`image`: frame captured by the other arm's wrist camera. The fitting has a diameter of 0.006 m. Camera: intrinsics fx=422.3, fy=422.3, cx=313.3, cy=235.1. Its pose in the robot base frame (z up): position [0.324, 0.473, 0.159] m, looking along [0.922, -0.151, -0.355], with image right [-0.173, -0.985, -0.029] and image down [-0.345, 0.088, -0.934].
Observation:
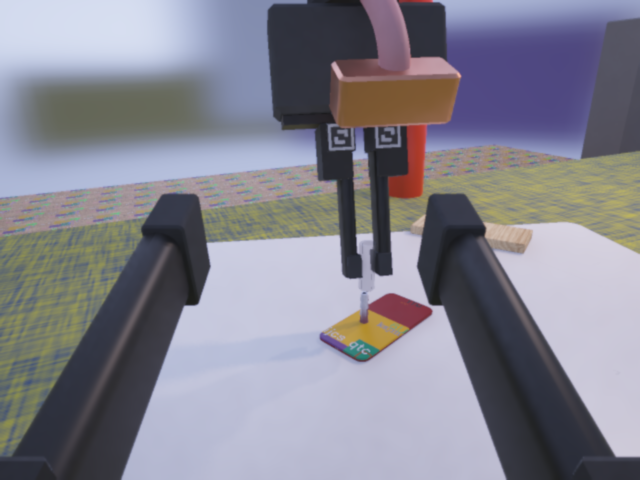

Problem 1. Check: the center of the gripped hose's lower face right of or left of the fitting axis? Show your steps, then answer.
Leading end at (366, 287), fitting at (364, 293)
Gap along the axis ≈ 4.6 mm
Pushed straight on, it lands at (366, 294)
Its miss has a component of 2.0 px right
Scale that way ≈ 1.54 px/mm
Offset = 2.0 / 1.54 = 1.3 mm
Answer: Right

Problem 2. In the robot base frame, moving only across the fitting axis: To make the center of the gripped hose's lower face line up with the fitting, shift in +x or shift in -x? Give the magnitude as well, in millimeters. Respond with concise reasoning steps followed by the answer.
Move right ≈ -1.3 mm, along [-0.29, -0.96, 0.00]
Move away from the camera ≈ 1.4 mm, along [0.96, -0.29, 0.00]
x: -1.3 × -0.29 + 1.4 × 0.96 = 1.7 mm
Answer: +x, 1.7 mm

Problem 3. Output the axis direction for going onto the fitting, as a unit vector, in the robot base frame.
[0.00, 0.00, -1.00]

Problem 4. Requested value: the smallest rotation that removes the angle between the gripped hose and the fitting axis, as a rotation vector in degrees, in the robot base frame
[0, 2, 0]

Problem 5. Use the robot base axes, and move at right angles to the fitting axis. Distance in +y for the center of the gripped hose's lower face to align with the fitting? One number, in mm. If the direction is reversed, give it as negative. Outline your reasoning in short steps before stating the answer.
Move right ≈ -1.3 mm, along [-0.29, -0.96, 0.00]
Move away from the camera ≈ 1.4 mm, along [0.96, -0.29, 0.00]
y: -1.3 × -0.96 + 1.4 × -0.29 = 0.8 mm
Answer: 0.8

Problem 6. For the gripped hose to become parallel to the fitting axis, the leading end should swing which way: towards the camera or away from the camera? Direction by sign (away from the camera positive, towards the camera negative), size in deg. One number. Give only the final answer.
-2
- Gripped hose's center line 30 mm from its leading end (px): (367, 245)
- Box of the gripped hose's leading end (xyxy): [358, 284, 374, 292]
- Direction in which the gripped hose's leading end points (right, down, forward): [0.02, 0.92, 0.39]
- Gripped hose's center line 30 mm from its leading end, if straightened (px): (367, 245)
